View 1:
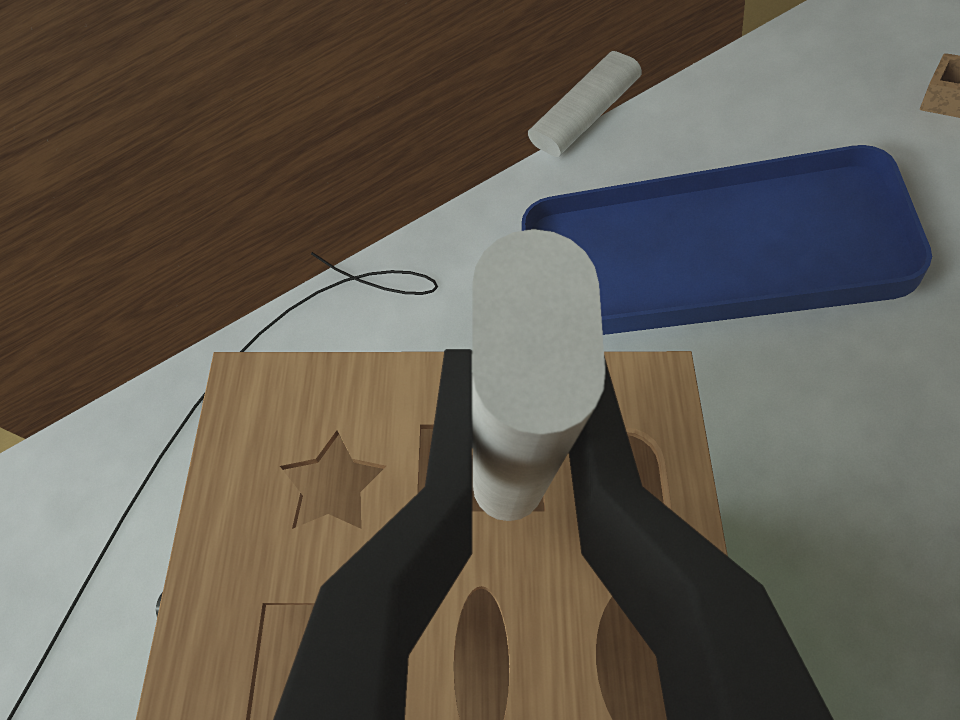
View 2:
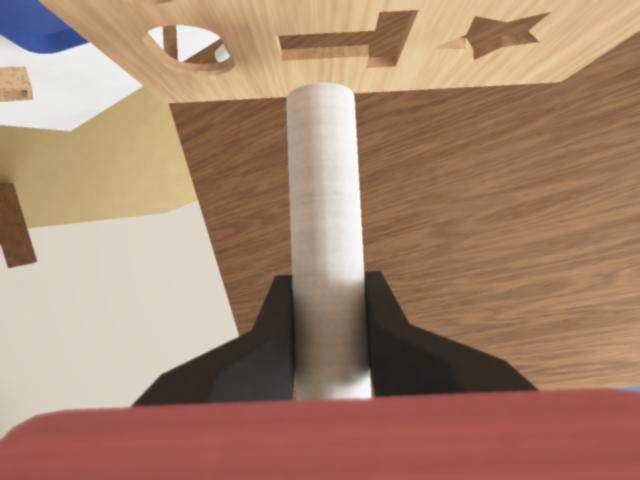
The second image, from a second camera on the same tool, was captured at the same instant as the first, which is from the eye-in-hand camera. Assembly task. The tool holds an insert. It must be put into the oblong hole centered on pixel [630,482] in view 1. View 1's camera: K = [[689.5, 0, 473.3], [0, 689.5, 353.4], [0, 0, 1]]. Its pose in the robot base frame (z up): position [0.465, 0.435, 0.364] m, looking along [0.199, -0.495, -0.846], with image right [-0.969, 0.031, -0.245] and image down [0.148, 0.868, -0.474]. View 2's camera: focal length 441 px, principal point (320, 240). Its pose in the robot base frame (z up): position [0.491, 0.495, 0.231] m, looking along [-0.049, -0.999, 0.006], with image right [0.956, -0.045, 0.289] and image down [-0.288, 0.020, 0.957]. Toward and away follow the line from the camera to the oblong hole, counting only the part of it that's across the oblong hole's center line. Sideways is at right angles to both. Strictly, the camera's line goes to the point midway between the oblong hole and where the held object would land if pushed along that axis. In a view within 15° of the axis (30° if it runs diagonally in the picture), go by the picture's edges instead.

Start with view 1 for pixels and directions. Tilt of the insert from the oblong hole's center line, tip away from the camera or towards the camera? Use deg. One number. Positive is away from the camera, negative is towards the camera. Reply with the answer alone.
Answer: 7.8

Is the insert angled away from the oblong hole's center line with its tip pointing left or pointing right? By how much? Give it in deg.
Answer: left, 3.4°

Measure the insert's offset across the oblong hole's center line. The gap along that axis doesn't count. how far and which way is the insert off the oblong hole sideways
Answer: 32.7 mm left

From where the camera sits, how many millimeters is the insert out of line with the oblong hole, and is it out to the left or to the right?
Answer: 32.7 mm, to the left
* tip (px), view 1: (507, 460)
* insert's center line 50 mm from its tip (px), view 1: (519, 406)
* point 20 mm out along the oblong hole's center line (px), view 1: (645, 457)
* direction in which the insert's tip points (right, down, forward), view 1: [0.00, 0.35, 0.94]
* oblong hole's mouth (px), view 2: (192, 54)
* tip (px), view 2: (320, 109)
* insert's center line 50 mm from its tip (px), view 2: (328, 288)
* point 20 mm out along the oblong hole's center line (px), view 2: (196, 125)
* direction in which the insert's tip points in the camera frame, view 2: [-0.04, -0.99, 0.14]
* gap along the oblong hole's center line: 17.5 mm
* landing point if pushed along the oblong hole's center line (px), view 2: (317, 47)
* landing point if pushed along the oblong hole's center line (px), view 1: (505, 482)

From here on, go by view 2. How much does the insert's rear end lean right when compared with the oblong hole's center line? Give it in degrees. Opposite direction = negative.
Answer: -1.4

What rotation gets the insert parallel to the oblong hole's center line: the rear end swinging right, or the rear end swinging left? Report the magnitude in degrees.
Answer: right, 1.4°

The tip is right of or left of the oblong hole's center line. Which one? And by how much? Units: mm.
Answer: right, 35.0 mm
